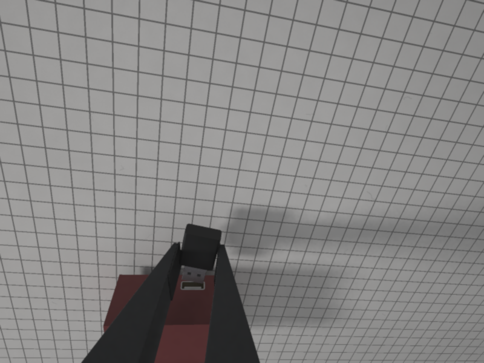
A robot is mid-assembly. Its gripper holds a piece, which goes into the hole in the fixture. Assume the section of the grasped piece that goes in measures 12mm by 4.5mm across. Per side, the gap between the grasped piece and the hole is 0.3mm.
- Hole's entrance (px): (192, 285)
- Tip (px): (193, 278)
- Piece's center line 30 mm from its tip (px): (202, 236)
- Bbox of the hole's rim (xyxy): [181, 282, 203, 289]
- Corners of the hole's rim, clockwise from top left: (182, 282), (203, 282), (203, 289), (181, 288)
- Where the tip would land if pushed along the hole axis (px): (192, 290)
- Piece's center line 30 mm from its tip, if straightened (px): (195, 236)
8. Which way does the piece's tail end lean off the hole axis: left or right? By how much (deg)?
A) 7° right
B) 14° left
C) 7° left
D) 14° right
A
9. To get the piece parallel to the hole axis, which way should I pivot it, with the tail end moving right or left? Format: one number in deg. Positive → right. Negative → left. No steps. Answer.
-7
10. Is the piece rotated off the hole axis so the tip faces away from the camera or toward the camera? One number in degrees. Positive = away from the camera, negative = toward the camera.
0
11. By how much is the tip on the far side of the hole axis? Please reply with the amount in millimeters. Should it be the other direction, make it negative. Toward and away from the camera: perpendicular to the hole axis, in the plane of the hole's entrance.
-4
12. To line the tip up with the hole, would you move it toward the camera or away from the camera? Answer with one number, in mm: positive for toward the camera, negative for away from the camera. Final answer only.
-4
